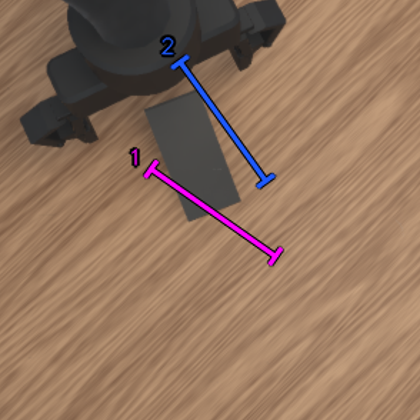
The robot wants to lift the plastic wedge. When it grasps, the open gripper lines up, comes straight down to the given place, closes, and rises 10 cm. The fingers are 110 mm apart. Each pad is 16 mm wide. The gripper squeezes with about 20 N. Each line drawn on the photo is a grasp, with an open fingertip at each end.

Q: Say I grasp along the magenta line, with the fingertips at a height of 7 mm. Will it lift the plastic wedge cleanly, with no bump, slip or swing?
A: No
